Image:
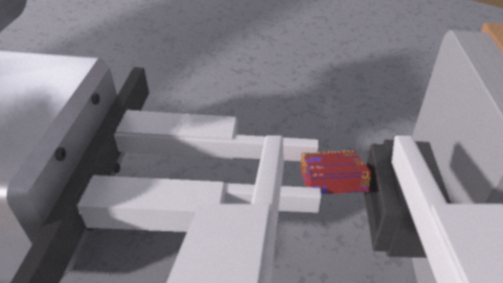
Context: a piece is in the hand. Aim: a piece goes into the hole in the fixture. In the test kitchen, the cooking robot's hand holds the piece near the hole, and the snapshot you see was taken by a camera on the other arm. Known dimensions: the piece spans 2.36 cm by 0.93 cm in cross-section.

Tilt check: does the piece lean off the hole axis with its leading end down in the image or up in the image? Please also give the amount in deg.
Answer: Up, 5.0°
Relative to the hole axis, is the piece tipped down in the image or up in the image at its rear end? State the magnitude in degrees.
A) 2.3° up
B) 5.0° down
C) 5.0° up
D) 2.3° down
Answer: B
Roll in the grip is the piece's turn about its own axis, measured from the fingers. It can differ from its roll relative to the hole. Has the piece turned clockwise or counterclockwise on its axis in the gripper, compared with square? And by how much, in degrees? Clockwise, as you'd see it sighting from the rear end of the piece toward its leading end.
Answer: Counterclockwise, 20.6°
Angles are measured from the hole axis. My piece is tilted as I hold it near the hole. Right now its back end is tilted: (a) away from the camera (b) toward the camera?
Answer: b
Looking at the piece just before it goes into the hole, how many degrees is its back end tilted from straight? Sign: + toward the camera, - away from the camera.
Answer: +5.2°
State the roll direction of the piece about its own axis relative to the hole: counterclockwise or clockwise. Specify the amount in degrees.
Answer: Counterclockwise, 20.6°
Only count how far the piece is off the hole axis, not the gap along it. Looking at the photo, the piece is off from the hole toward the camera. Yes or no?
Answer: No
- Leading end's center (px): [362, 170]
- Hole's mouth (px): [371, 195]
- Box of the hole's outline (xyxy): [364, 154, 381, 239]
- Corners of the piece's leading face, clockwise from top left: [356, 152], [370, 172], [369, 190], [355, 168]
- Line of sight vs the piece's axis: 73.7°
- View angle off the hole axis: 77.6°
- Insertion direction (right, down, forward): [1.00, 0.04, 0.06]
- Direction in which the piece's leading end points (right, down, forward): [0.99, -0.04, 0.16]
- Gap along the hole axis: 0.0017 m
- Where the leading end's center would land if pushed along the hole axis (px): [366, 170]
